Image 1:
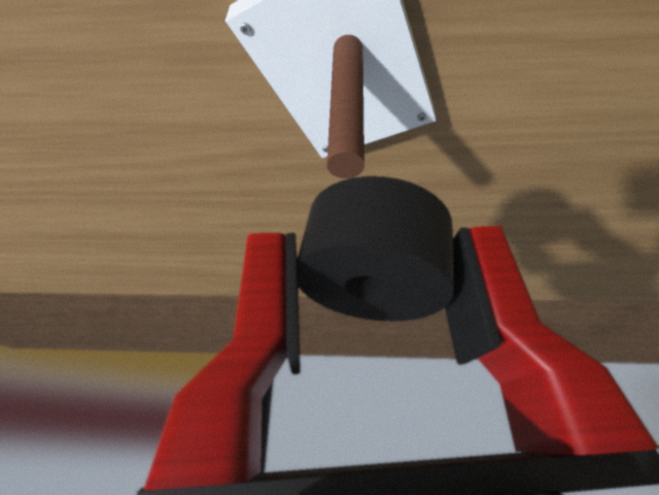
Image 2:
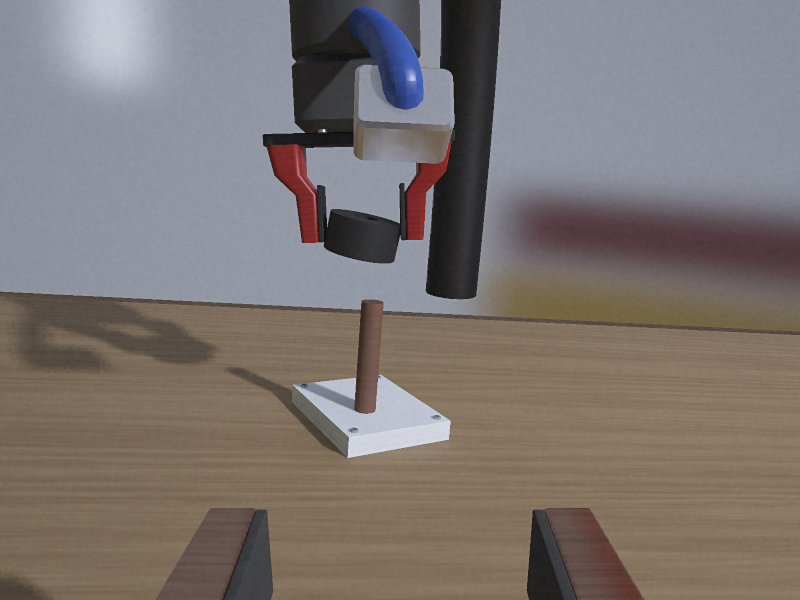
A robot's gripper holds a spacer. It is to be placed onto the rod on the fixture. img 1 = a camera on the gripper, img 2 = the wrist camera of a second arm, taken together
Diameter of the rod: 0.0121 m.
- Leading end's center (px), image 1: (378, 225)
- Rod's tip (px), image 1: (345, 166)
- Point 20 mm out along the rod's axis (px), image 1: (344, 217)
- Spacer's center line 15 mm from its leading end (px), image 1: (372, 274)
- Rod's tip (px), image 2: (372, 301)
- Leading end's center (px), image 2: (359, 253)
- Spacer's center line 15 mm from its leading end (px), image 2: (365, 225)
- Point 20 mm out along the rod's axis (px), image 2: (375, 265)
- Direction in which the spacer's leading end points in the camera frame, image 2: [-0.22, 0.95, 0.23]
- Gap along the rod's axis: 26.4 mm
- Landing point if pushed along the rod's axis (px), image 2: (355, 303)
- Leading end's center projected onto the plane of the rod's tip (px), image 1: (376, 152)
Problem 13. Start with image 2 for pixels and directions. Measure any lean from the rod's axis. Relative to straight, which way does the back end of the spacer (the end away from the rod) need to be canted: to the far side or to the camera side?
Far side
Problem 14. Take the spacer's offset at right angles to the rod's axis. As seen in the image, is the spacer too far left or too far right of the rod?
Too far left
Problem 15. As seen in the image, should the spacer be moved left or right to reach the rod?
Right
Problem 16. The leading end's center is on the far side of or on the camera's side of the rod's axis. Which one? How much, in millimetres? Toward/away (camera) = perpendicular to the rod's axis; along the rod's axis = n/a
Camera's side, 6.4 mm
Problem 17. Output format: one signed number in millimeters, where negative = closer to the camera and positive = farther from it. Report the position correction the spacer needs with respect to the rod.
6.4
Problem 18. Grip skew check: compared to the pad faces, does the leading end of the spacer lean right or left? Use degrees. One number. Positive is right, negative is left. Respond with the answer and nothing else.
-14
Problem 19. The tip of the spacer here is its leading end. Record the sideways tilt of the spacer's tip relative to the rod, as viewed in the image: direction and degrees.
Left, 8°
